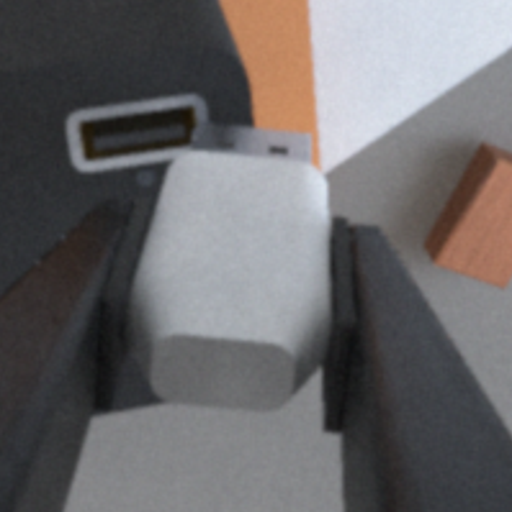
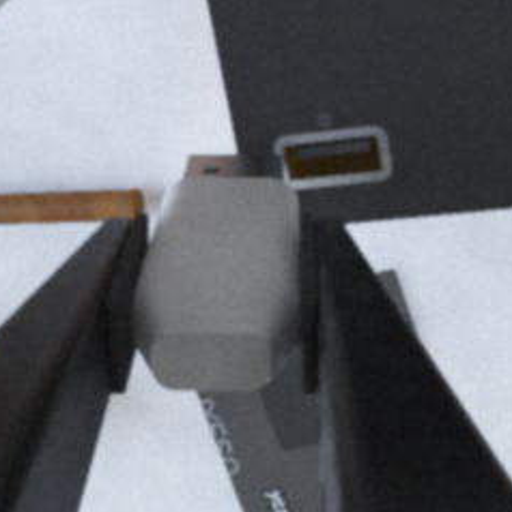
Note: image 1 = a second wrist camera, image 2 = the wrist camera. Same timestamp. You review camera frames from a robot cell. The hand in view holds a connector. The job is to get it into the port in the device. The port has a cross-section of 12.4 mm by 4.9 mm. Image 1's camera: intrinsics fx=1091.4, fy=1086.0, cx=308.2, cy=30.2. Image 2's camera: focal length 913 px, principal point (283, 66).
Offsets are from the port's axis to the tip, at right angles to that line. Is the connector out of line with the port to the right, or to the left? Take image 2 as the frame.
left

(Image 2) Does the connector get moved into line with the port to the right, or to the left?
right

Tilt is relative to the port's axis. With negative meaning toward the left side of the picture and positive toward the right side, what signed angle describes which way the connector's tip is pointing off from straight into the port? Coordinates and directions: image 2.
-11.8°

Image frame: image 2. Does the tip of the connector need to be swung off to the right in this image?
Yes.

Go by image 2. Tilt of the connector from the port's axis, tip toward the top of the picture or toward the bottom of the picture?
Up

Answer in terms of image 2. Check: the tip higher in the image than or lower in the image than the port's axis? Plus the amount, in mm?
0.8 mm lower

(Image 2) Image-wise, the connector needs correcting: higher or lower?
Higher

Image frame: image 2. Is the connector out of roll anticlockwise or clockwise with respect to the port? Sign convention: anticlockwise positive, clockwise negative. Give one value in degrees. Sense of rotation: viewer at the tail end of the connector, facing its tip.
-10.9

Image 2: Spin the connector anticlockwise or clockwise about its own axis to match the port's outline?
Anticlockwise
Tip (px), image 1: (252, 146)
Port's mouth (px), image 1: (139, 133)
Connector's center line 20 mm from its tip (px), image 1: (240, 233)
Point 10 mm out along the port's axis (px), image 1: (144, 176)
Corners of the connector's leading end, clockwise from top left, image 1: (197, 120), (311, 132), (306, 172), (193, 160)
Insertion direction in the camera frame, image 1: [-0.20, -0.34, 0.92]
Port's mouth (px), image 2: (332, 158)
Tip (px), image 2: (236, 169)
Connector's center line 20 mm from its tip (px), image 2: (226, 243)
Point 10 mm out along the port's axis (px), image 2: (319, 185)
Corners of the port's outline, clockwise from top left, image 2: (282, 145), (376, 134), (383, 171), (289, 181)
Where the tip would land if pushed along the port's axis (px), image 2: (245, 158)
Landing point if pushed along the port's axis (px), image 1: (246, 128)
